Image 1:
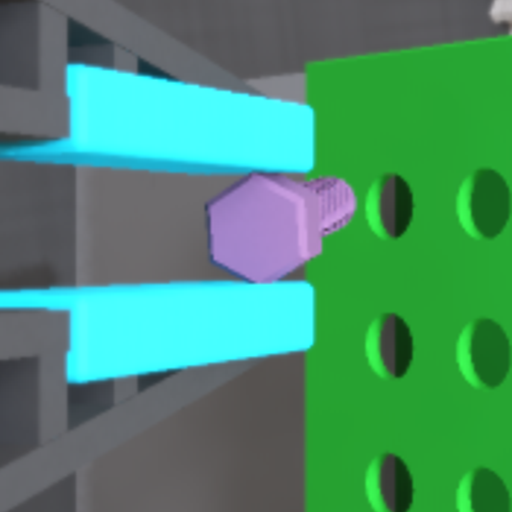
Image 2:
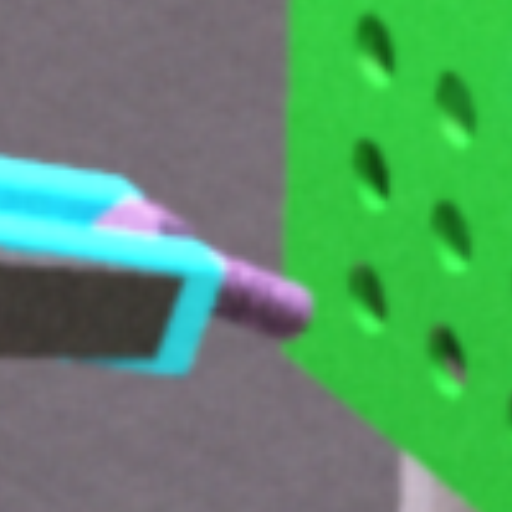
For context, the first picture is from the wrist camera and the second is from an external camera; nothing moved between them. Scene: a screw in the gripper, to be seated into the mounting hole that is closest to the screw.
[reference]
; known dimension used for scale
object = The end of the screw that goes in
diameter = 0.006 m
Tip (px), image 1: [329, 203]
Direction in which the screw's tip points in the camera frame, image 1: [0.22, -0.12, 0.97]
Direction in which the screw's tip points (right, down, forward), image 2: [0.59, 0.30, 0.75]
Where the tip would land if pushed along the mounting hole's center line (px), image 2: [366, 296]

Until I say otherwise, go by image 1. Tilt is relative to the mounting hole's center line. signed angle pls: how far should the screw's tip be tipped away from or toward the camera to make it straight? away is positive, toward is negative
-34°

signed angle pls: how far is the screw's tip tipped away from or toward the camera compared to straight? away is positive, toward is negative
+34°
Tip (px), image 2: [292, 315]
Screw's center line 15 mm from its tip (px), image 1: [291, 217]
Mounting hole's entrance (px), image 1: [389, 206]
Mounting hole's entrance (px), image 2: [367, 296]
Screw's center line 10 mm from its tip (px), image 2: [229, 290]
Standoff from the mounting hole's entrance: 8.9 mm
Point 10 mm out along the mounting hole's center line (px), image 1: [322, 204]
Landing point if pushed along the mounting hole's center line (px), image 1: [389, 204]
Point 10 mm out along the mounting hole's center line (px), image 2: [283, 318]
